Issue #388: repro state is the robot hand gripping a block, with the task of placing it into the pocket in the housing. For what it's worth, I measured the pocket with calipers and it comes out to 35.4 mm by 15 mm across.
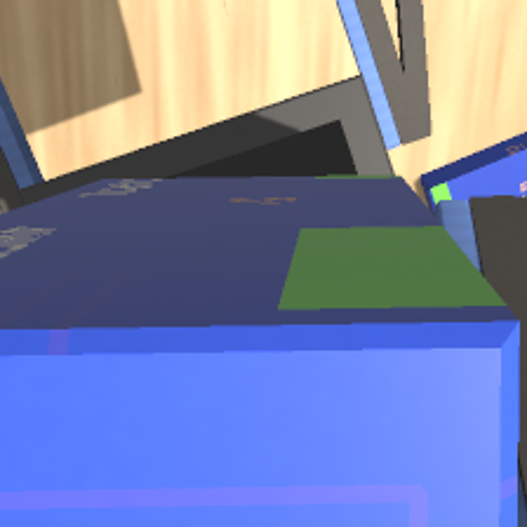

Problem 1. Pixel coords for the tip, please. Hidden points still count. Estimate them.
(253, 226)

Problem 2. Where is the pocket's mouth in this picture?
(220, 225)

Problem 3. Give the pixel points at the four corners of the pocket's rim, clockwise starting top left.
(61, 212), (339, 119), (378, 237), (105, 327)

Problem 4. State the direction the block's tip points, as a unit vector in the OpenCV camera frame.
[-0.01, -0.18, 0.98]

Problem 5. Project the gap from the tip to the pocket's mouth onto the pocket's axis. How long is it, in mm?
Can't tell exactly when looking along the axis: probably 11 to 26 mm. A side view would settle it.

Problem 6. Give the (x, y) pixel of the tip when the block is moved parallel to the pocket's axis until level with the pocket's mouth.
(265, 208)

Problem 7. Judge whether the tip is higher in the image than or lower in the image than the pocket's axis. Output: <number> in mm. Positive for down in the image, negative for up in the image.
-1.9

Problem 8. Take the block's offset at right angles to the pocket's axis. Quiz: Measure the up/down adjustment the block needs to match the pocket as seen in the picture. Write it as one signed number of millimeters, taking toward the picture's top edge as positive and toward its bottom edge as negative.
-1.9 mm

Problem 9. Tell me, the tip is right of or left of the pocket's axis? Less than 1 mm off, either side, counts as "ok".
right

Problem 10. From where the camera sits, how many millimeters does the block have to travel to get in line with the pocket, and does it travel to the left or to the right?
5.4 mm, to the left

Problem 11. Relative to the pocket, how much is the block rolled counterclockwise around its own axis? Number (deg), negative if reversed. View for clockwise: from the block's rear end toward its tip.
-17.5

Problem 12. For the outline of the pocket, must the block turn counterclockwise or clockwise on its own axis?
counterclockwise
